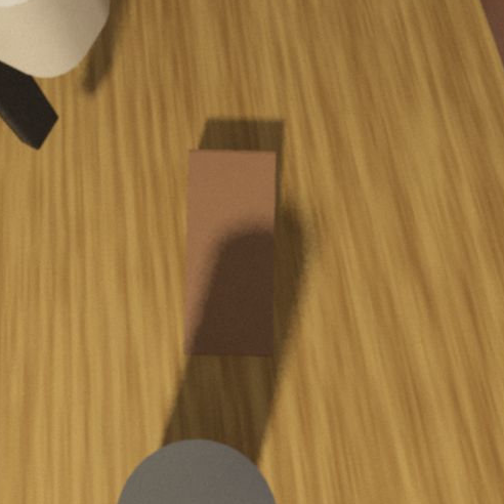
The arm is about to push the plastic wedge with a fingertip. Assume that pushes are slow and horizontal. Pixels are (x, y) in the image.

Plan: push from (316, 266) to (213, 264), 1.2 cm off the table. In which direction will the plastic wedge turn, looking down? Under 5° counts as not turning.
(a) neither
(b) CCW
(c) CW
c
